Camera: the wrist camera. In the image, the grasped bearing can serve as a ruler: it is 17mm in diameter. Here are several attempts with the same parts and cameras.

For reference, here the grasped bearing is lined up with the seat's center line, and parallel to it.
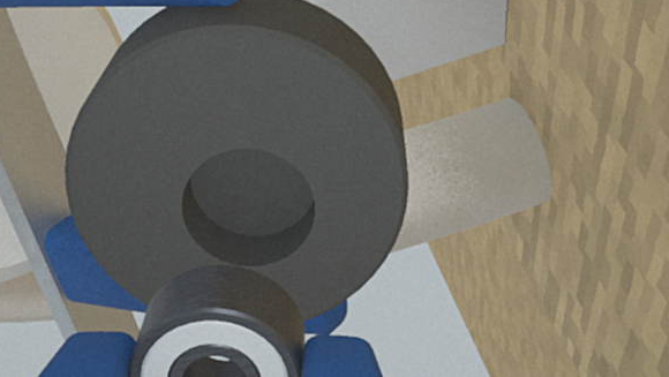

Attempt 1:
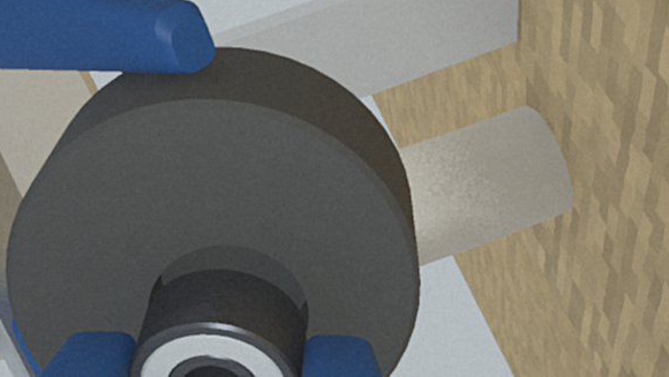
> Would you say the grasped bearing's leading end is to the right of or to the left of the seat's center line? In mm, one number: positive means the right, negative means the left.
0.0
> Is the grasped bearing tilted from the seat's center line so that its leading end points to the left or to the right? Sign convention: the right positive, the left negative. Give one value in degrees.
0.7
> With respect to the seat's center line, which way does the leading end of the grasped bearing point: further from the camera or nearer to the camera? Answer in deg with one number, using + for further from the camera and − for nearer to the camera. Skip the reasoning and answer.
-9.0

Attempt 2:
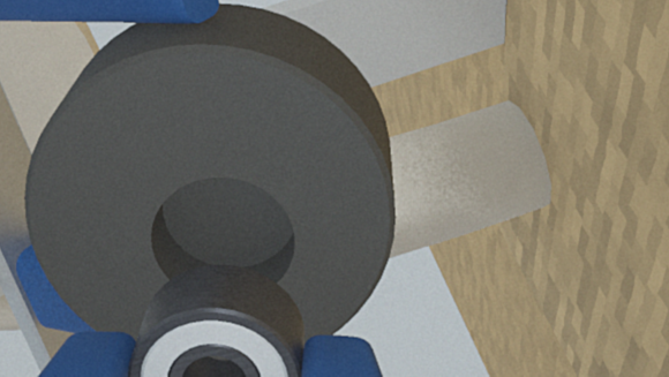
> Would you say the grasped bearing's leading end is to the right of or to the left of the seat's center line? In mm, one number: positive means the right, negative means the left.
2.2
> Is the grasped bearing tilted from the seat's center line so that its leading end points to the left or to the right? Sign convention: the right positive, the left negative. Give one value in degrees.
0.0
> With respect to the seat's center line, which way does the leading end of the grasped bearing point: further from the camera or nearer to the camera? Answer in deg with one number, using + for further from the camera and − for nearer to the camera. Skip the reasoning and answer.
0.1

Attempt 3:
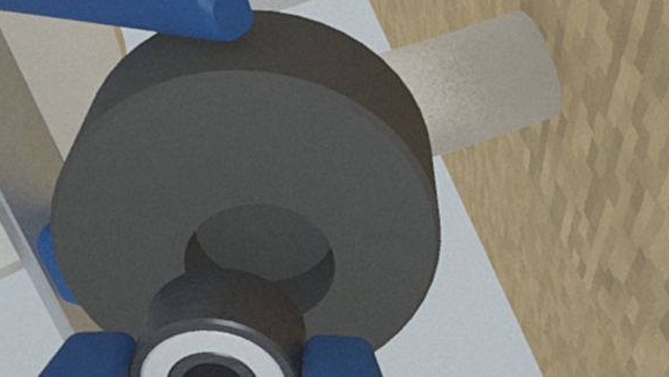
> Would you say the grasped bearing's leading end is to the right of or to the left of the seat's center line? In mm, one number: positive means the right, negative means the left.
-2.6
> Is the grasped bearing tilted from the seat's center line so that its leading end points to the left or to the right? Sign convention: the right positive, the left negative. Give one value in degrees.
2.5
